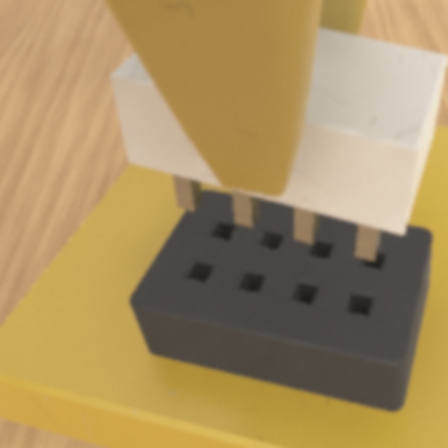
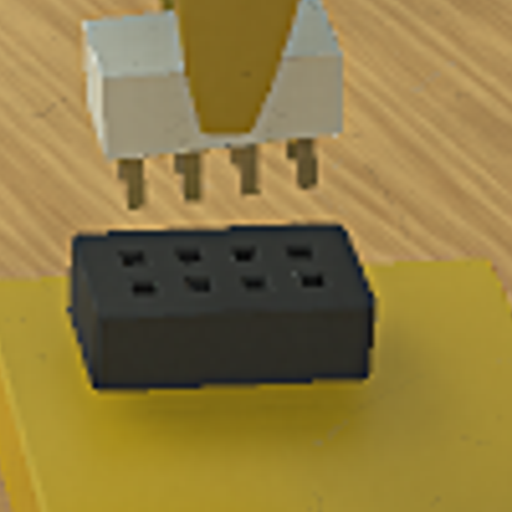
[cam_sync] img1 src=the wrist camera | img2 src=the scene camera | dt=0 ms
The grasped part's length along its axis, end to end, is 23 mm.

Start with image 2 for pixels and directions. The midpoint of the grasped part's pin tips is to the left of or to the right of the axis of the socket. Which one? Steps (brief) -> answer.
Lower end at (216, 179), socket at (223, 268)
Gap along the axis ≈ 13.8 mm
Pushed straight in, it lands at (209, 265)
Its miss has a component of 13.7 px to the left
Scale that way ≈ 7.1 px/mm
Offset = 13.7 / 7.1 = 1.9 mm
Answer: Left
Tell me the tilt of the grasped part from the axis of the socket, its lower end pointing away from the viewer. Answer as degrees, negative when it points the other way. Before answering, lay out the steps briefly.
If it were straight, the grasped part would be seen about 61° from end-on
It's seen about 60° from end-on
Its top leans 61 - 60 = 1° toward the viewer, so its lower end points away from the viewer
Answer: 1
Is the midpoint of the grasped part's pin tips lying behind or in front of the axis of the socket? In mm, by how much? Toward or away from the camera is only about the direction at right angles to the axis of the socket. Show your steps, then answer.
Image 2: lower end at (216, 179), socket at (223, 268)
Image 1: lower end at (287, 204), socket at (287, 263)
Let g be the gap along the axis, d the offset away from image 2's camera, and s the offset to the right in image 2
s ≈ -1.9 mm
In image 2 it looks 12.2 mm out along the axis: 0.86 g + 0.5 d = 12.2
In image 1 it looks 7.5 mm out along the axis: 0.63 g - 0.6 d + 0.49 s = 7.5
Solving: g = 13.9 mm, d = 0.5 mm
Answer: Behind, 0.5 mm
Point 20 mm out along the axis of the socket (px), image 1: (272, 163)
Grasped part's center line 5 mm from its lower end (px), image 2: (215, 148)
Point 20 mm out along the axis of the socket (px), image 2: (233, 143)
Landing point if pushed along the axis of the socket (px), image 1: (296, 270)
